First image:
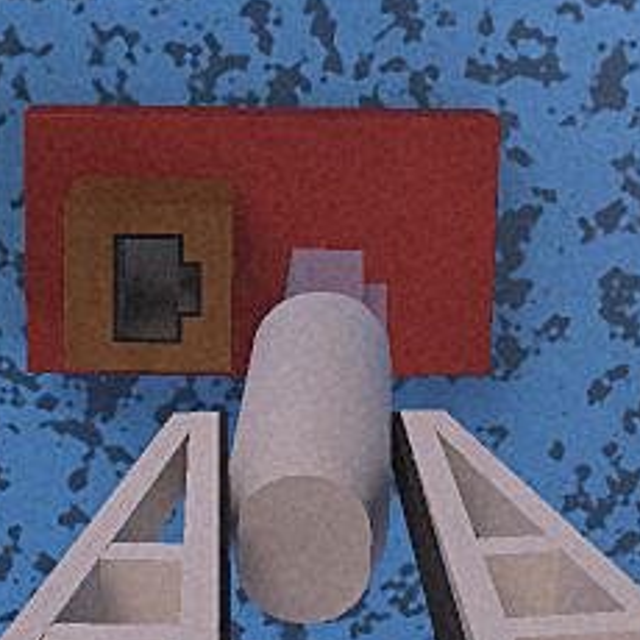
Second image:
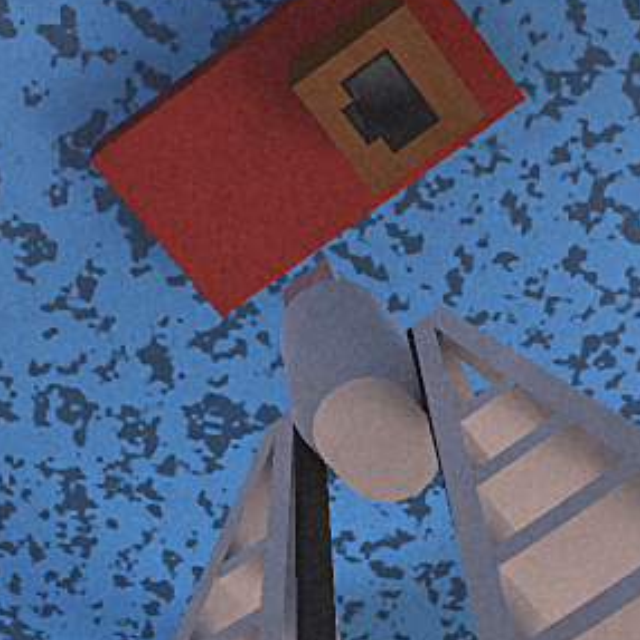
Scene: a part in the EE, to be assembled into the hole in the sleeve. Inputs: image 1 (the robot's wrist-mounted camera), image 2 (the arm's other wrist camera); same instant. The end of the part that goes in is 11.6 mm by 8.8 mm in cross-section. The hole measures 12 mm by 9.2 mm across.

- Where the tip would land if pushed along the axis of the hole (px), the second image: (316, 215)
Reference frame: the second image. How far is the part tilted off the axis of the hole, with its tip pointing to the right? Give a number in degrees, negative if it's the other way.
-3
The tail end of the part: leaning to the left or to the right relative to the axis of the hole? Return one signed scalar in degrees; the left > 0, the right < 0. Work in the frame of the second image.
-3
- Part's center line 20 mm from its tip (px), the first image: (318, 398)
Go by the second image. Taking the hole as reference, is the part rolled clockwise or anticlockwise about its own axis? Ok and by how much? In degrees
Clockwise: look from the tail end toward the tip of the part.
1° anticlockwise
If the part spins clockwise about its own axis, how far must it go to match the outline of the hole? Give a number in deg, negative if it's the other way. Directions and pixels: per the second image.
1
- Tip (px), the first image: (327, 305)
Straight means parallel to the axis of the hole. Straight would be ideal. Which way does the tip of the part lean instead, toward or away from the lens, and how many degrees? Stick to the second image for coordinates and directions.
Away from the lens, 9°
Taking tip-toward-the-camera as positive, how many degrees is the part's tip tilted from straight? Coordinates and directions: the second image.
-9 degrees
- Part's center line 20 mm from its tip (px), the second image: (350, 358)
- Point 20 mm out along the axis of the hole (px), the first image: (138, 337)
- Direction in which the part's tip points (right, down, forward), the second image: [-0.05, -0.04, 1.00]
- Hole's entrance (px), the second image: (390, 101)
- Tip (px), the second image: (334, 309)
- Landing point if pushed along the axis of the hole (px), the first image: (306, 229)
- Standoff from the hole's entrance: 33.3 mm
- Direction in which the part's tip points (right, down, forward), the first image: [0.10, -0.20, 0.97]
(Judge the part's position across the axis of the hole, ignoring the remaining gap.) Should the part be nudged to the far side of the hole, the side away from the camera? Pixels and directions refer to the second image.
No
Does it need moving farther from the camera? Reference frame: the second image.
No.
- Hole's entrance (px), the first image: (147, 288)
